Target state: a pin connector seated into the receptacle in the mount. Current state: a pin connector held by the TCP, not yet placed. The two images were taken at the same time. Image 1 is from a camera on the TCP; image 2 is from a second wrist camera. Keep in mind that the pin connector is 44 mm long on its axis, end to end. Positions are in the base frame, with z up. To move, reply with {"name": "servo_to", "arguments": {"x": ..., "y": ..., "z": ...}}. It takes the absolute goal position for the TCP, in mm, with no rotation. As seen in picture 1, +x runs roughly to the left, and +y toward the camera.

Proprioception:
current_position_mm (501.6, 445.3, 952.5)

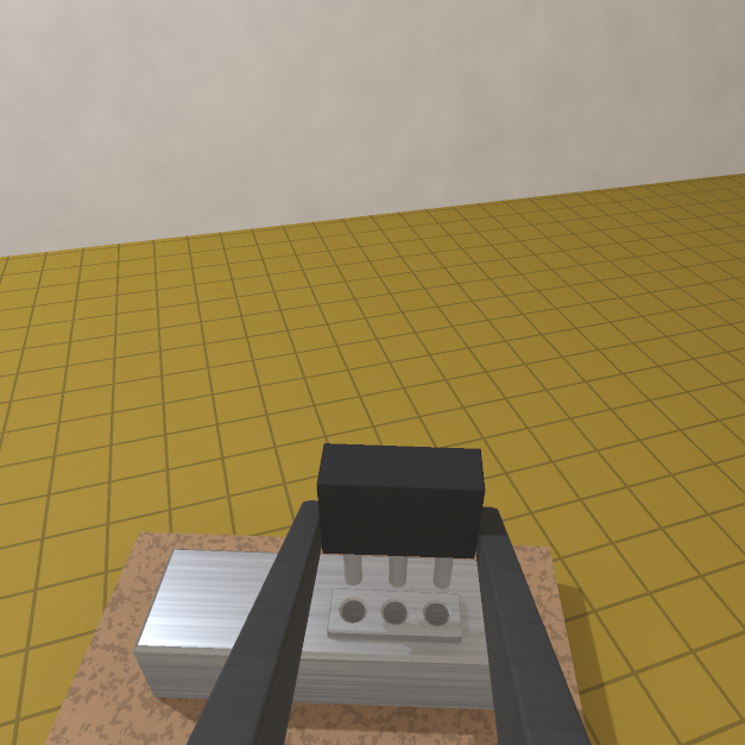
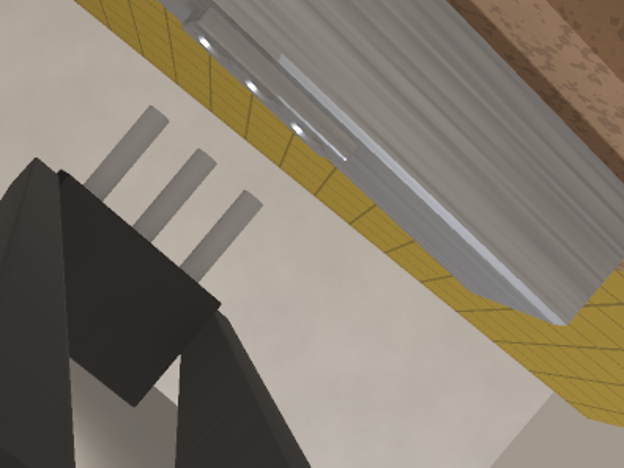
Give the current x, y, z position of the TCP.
(501.6, 445.3, 952.5)
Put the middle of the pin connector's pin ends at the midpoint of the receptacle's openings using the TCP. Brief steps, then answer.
Now at (501.6, 445.3, 952.5)
Move by (0.4, 0.0, -15.3)
x: 501.6 + 0.4 = 502.0
y: 445.3 + 0.0 = 445.3
z: 952.5 - 15.3 = 937.2
Answer: {"name": "servo_to", "arguments": {"x": 502.0, "y": 445.3, "z": 937.2}}
